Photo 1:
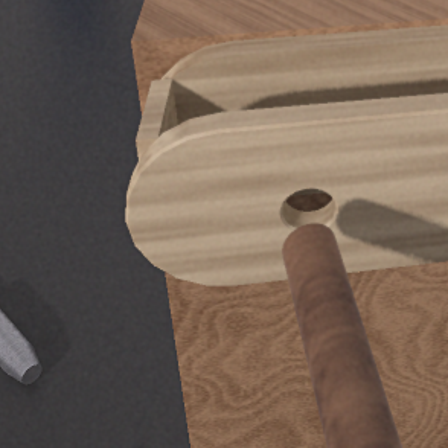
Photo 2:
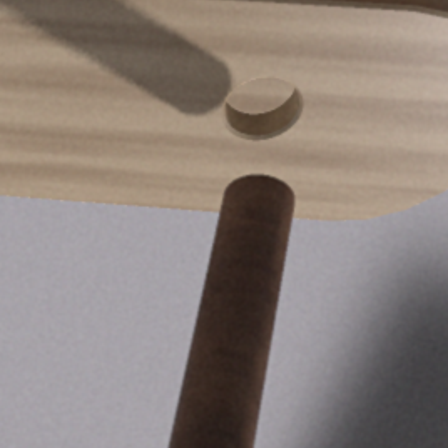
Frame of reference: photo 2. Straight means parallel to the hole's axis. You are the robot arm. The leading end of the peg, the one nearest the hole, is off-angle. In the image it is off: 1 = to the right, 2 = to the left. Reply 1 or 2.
1
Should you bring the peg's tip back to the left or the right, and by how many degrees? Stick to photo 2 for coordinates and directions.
The left, 12°
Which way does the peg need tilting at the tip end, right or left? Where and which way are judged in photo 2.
Left
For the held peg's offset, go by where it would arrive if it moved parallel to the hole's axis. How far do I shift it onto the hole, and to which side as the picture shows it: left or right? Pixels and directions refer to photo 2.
1.1 mm to the right
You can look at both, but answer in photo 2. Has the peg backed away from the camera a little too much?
Yes
